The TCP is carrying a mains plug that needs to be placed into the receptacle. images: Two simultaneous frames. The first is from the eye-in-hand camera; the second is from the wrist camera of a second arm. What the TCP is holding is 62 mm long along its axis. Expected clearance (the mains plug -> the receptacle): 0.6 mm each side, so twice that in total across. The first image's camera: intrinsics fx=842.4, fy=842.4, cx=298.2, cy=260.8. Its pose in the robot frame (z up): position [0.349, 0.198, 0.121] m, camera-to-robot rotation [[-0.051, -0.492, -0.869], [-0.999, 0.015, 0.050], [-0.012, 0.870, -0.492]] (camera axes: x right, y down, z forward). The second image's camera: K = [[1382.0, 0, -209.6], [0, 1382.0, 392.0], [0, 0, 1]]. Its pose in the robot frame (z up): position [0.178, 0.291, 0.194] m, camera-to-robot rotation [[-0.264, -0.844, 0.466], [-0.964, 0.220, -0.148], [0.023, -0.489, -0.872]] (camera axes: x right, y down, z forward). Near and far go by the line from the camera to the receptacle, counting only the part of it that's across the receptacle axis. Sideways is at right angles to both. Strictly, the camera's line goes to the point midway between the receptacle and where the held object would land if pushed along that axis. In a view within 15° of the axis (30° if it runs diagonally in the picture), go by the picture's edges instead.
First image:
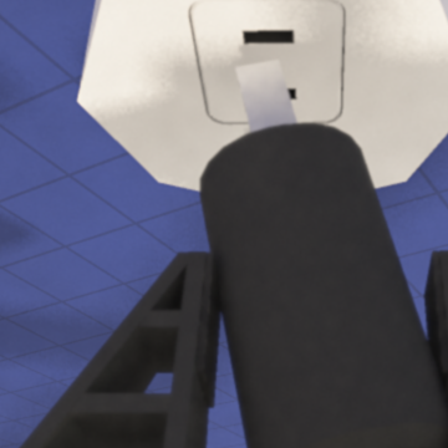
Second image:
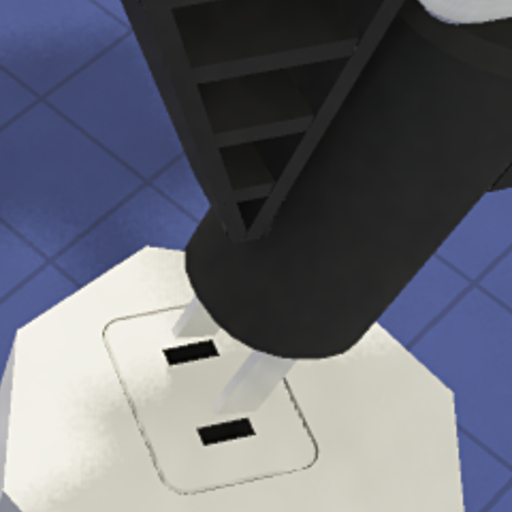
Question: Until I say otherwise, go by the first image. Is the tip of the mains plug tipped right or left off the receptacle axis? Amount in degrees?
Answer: Left, 12°
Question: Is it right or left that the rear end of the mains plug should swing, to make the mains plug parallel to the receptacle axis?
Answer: Left
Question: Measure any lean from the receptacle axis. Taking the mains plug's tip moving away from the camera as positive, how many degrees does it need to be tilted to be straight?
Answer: -7°
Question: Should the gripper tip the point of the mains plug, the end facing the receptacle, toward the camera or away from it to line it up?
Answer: Toward the camera
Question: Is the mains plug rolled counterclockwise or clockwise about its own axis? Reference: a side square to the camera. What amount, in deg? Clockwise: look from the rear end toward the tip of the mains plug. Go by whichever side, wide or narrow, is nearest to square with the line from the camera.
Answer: Clockwise, 6°
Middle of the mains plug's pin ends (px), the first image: [260, 97]
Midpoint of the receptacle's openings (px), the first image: [270, 66]
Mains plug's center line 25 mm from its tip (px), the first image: [294, 226]
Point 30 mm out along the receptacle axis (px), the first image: [264, 233]
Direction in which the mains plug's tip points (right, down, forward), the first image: [-0.21, -0.80, 0.56]
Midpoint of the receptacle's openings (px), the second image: [208, 391]
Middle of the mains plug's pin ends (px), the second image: [211, 371]
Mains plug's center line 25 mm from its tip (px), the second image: [306, 243]
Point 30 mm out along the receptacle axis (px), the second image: [281, 266]
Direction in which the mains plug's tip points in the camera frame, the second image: [-0.21, 0.60, 0.77]
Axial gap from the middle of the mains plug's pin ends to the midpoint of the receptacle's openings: 6.0 mm
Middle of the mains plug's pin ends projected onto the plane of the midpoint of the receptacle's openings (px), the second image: [198, 393]
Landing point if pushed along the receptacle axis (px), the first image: [261, 67]
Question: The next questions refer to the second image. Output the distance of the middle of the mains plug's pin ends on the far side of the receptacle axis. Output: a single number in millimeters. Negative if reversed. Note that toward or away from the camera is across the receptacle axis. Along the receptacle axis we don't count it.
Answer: -1.1
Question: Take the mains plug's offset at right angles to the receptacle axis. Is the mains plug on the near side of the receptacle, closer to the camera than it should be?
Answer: Yes
